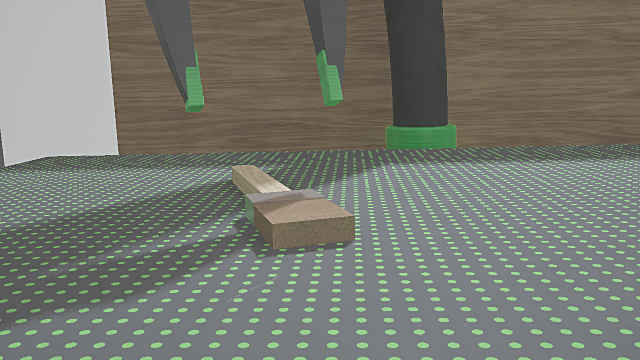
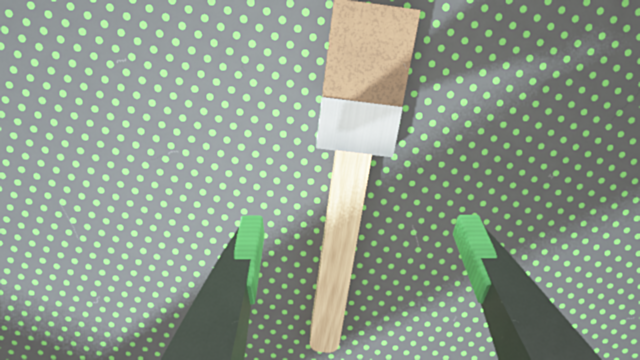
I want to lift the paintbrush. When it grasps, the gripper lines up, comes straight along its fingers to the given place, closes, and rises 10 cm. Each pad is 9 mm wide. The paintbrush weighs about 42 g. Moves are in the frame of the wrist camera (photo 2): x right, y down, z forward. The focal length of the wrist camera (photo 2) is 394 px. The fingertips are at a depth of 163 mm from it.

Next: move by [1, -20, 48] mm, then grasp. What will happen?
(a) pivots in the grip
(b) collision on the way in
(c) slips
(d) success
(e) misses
d

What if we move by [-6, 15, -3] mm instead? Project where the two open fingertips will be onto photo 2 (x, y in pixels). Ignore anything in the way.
[248, 262] and [443, 261]

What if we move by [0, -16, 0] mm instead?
[263, 186] and [455, 185]
